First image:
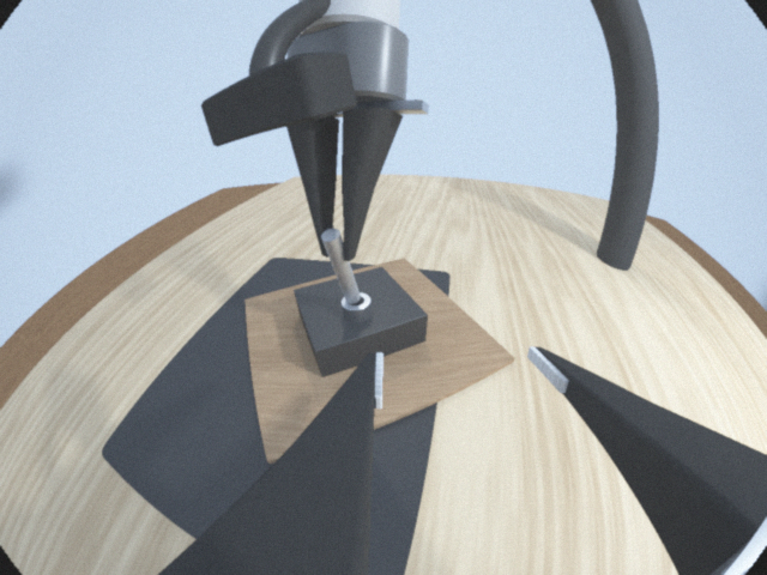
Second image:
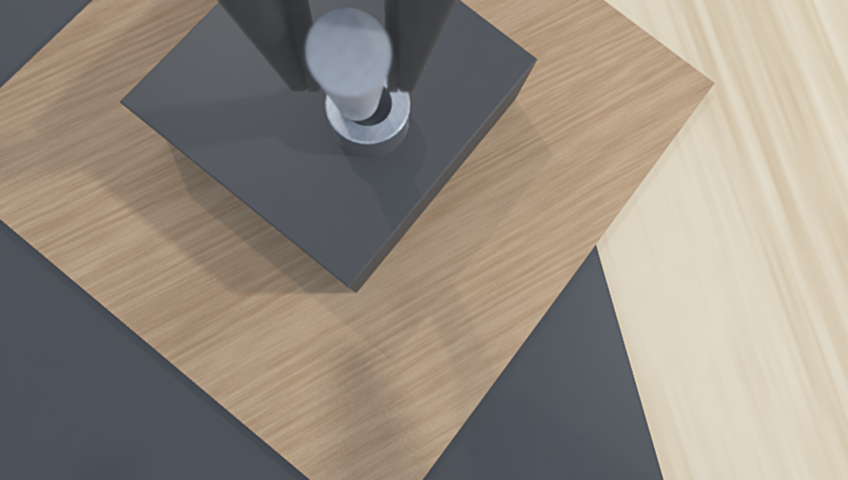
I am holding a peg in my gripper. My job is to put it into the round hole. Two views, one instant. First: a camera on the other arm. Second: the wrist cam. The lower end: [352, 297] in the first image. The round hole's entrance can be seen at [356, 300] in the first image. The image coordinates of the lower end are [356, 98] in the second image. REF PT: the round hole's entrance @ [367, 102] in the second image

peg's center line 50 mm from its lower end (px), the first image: [336, 250]
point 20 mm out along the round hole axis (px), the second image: [362, 64]
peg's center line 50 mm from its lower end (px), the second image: [351, 68]
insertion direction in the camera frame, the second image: [-0.06, 0.15, 0.99]
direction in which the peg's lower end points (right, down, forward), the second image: [-0.12, -0.18, 0.98]
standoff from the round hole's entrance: 2 mm
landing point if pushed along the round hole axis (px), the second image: [357, 101]
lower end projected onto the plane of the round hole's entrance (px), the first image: [353, 299]
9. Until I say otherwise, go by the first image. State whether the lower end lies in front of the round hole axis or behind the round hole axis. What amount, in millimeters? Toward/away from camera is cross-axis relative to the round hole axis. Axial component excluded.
behind, 2 mm
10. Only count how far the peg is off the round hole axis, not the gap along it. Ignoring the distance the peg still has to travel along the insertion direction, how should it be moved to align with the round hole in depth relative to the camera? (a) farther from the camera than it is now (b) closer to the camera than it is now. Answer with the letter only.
b
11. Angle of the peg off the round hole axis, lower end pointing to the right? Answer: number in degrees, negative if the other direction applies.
+8
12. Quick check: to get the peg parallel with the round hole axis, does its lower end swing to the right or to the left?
left
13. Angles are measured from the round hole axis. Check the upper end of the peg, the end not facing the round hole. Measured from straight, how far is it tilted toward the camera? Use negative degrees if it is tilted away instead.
18°
